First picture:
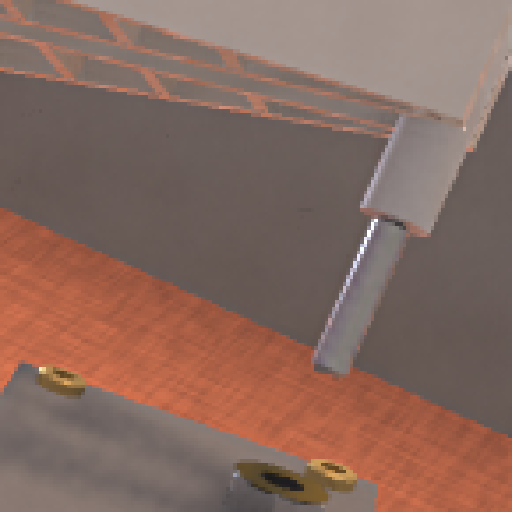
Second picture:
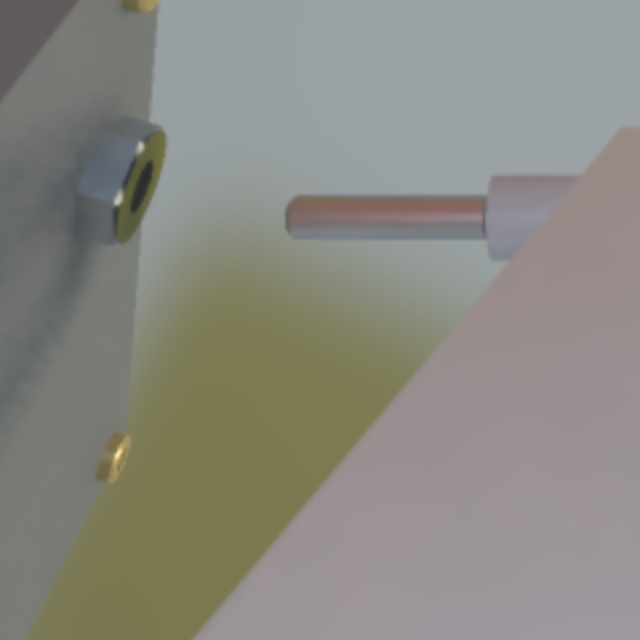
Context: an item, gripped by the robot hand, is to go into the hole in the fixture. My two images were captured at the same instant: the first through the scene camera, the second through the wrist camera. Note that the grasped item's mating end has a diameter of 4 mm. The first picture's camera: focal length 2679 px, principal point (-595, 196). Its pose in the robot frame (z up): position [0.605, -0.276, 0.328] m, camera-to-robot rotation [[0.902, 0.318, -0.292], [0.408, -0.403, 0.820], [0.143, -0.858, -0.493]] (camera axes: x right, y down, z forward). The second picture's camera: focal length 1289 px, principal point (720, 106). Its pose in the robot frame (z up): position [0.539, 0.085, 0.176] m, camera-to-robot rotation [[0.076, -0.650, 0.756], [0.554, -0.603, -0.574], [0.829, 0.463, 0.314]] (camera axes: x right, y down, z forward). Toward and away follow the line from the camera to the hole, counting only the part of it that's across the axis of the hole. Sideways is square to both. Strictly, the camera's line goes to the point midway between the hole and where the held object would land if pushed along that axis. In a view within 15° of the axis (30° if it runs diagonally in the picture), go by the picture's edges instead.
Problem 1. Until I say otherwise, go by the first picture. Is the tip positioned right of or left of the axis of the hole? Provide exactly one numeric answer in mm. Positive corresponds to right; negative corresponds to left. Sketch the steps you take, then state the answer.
Tip at (326, 374), hole at (282, 481)
Gap along the axis ≈ 12.7 mm
Pushed straight in, it lands at (287, 481)
Its miss has a component of 4.7 px right
Scale that way ≈ 9.74 px/mm
Offset = 4.7 / 9.74 = 0.5 mm
So: 0.5
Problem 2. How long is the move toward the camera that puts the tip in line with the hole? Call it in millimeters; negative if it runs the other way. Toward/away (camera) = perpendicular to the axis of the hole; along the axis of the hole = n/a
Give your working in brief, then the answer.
The first picture: tip at (326, 374), hole at (282, 481)
The second picture: tip at (290, 217), hole at (141, 186)
Let g be the gap along the axis, d the offset away from the first picture's camera, and s the offset to the right in the first picture
s ≈ 0.5 mm
In the first picture it looks 12.4 mm out along the axis: 0.96 g + 0.28 d = 12.4
In the second picture it looks -0.9 mm across the axis (down is positive): -0.66 d - 0.75 s = -0.9
Solving: g = 12.7 mm, d = 0.8 mm
So: 0.8
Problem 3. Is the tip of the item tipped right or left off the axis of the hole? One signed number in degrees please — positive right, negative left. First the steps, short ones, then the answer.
Tip at (326, 374)
20 mm back along its center line: (401, 205)
If it were straight, that would be at (389, 201)
The difference has a component of 12.7 px right
At about 9.96 px/mm, that's 12.7 / 9.96 = 1.3 mm
Its tail end leans asin(1.3 / 20) = 4° that way, so its tip points left
So: -4
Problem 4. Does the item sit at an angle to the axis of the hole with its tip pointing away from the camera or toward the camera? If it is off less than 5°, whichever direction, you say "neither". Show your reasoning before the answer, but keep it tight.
If it were straight, the item would be seen about 76° from end-on
It's seen about 96° from end-on
Its tail end leans 96 - 76 = 20° away from the camera, so its tip points toward the camera
So: toward
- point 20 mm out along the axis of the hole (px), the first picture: (343, 312)
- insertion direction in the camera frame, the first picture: [-0.24, 0.93, 0.28]
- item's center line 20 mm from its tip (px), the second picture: (516, 217)
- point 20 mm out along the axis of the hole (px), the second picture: (368, 251)
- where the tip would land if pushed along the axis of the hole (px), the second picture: (144, 176)
